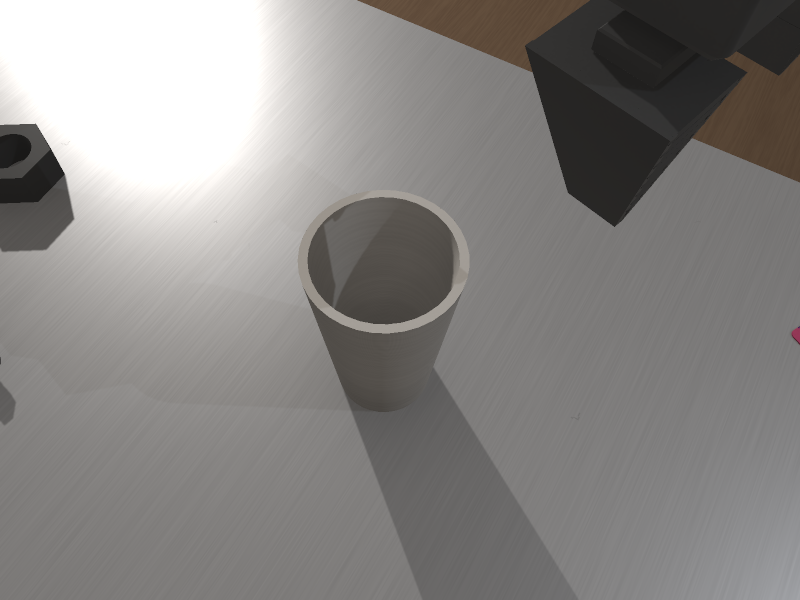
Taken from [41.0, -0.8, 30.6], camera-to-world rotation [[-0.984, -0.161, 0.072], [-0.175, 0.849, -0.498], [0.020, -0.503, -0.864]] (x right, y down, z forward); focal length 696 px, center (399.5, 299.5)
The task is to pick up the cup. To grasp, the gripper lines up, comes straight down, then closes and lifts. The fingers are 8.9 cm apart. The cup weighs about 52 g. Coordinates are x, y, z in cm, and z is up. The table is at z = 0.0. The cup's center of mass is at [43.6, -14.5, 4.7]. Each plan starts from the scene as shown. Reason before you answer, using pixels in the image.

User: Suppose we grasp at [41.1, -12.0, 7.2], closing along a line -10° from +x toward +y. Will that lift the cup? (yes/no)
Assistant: Open fingertips: [326, 323] and [553, 401]
Their height above the table: 7.2 cm
Way in: a finger hits the cup at [313, 302].
Answer: no

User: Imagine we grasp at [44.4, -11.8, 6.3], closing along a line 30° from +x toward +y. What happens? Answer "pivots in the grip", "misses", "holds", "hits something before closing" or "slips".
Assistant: Open fingertips: [234, 394] and [456, 326]
Their height above the table: 6.3 cm
Way in: a finger hits the cup at [459, 266].
Answer: hits something before closing

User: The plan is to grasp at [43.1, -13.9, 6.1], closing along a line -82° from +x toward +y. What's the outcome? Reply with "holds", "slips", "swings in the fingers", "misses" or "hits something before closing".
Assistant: Open fingertips: [389, 426] and [397, 230]
Their height above the table: 6.1 cm
Way in: clear.
The fingers overlap it by 3.6 cm from their tips.
Width at the pads: 5.9 cm
Once gripped, the pads press on it head-on.
Weight: about 52 g
Center of mass: [383, 322], 0.5 cm horizontally from the middle of where it's gripped
The pads can hold that.
Answer: holds

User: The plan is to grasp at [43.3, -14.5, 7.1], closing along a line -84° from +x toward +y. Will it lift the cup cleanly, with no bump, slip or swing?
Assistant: Open fingertips: [380, 400] and [397, 204]
Their height above the table: 7.1 cm
Way in: clear.
The fingers overlap it by 2.6 cm from their tips.
Width at the pads: 5.9 cm
Once gripped, the pads press on it head-on.
Weight: about 52 g
Center of mass: [383, 322], 0.3 cm horizontally from the middle of where it's gripped
The pads can hold that.
Answer: Yes
